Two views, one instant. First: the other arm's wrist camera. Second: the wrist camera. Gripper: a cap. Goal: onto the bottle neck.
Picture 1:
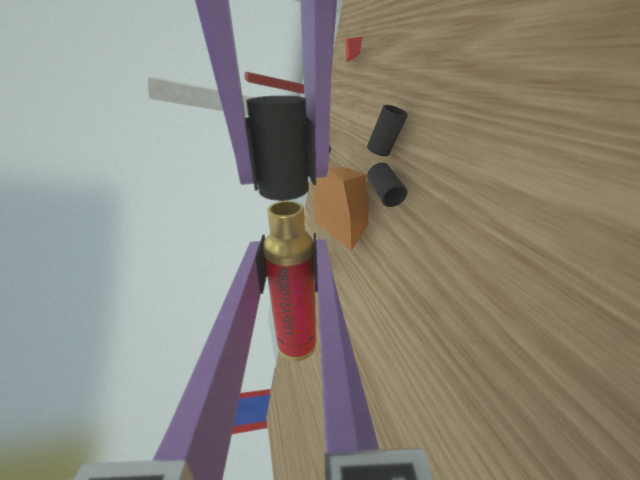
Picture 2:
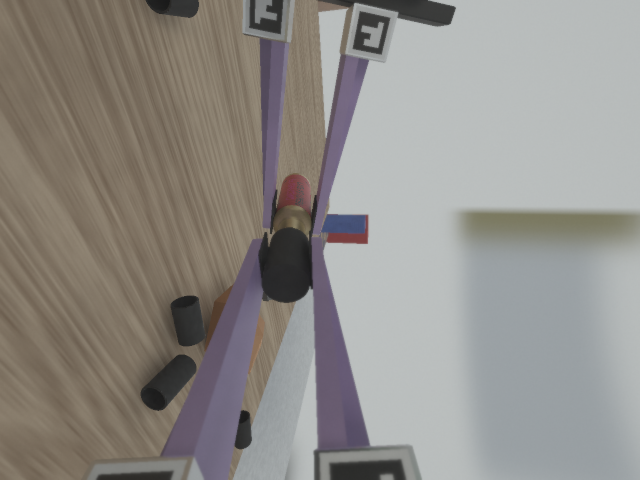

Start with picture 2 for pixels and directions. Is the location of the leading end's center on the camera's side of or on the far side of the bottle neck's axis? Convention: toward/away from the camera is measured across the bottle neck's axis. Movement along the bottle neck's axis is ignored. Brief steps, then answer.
Picture 2: leading end at (289, 244), bottle neck at (290, 240)
Picture 1: leading end at (284, 190), bottle neck at (285, 208)
Let g be the gap along the axis, d the offset away from picture 2's camera, and s the offset to the right in picture 2
s ≈ -0.2 mm
In picture 2 it looks 2.3 mm out along the axis: 0.48 g + 0.88 d = 2.3
In picture 1 it looks 7.0 mm out along the axis: 0.89 g + 0.45 d + 0.03 s = 7.0
Solving: g = 9.0 mm, d = -2.3 mm
=> camera's side
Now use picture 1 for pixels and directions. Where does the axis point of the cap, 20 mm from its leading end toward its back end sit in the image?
(279, 136)
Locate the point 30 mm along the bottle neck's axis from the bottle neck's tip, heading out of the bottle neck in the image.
(279, 132)
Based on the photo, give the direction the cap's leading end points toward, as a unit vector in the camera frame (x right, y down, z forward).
[0.01, 0.83, 0.55]
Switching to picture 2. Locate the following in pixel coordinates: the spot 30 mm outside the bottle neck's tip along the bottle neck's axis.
(287, 273)
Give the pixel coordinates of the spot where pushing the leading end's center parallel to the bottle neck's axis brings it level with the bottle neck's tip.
(290, 236)
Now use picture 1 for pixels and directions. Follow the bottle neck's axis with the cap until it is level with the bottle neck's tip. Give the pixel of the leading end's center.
(285, 211)
